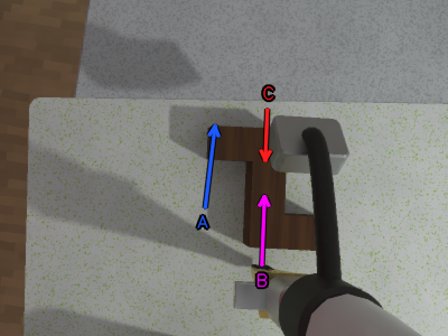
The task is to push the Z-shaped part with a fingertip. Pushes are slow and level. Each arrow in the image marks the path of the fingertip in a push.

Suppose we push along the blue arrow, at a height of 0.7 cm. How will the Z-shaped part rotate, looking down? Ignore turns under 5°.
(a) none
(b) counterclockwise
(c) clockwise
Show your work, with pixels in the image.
The push goes from (205, 207) to (215, 126).
In the image, it goes mostly up.
The center of mass is at (264, 187).
The push's line passes left of the center of mass.
Pushing up, left of the center of mass, turns it clockwise.
Answer: c
